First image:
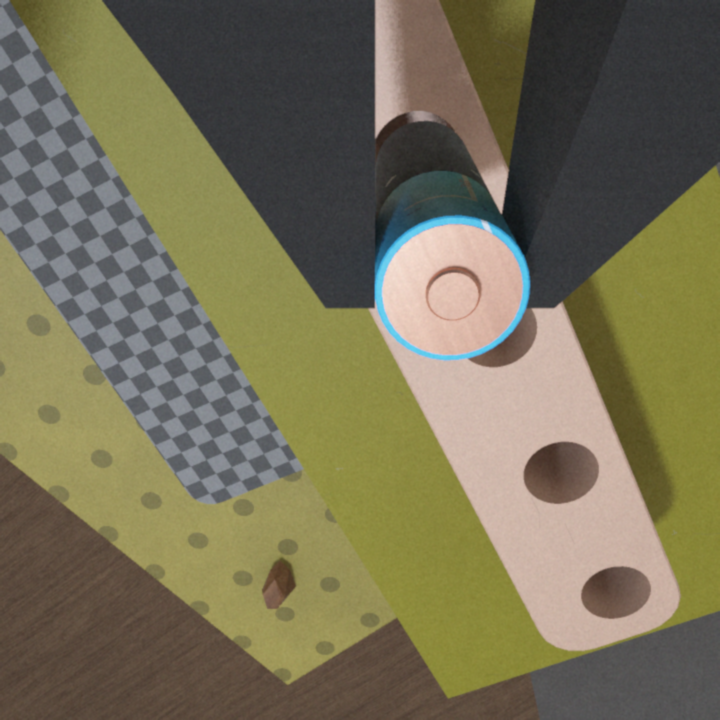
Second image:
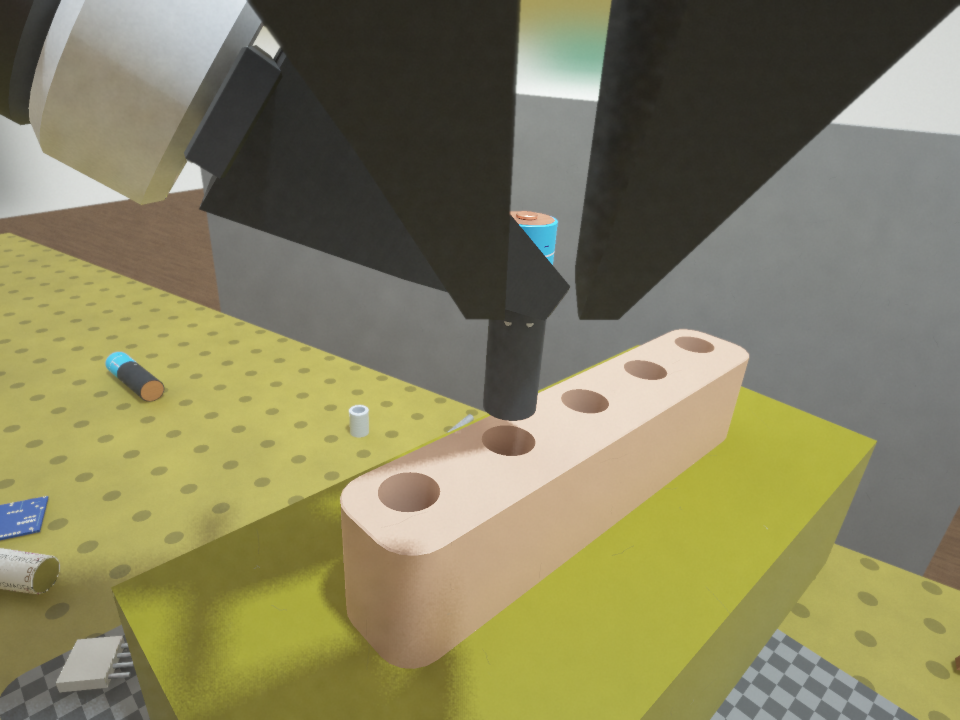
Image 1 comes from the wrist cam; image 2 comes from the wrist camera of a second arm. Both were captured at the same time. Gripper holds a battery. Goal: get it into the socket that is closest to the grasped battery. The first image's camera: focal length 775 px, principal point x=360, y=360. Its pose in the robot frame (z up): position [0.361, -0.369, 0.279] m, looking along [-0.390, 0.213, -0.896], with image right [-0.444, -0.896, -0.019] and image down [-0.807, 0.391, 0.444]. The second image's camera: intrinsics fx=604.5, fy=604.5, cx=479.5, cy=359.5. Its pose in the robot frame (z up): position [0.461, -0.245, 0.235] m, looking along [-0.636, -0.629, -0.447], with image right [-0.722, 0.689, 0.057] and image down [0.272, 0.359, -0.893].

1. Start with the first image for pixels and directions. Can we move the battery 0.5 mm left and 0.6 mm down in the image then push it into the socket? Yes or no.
Yes. It's already straight, so go ahead.
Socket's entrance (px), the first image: x=416, y=158
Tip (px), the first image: x=422, y=169
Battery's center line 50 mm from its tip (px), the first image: x=442, y=251
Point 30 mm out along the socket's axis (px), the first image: x=424, y=194
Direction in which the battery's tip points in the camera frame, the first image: [0.02, -0.44, 0.90]
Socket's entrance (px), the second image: x=508, y=440
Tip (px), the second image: x=509, y=407
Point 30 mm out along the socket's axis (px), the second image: x=515, y=364
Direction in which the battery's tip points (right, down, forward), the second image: [-0.06, 0.89, 0.45]
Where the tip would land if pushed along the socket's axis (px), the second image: x=506, y=439
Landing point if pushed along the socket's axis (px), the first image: x=419, y=155

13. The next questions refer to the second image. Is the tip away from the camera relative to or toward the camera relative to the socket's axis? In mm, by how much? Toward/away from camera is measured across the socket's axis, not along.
Away, 0.2 mm

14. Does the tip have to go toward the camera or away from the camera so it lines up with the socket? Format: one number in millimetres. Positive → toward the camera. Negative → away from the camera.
+0.2

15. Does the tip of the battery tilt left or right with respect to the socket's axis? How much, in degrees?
0°
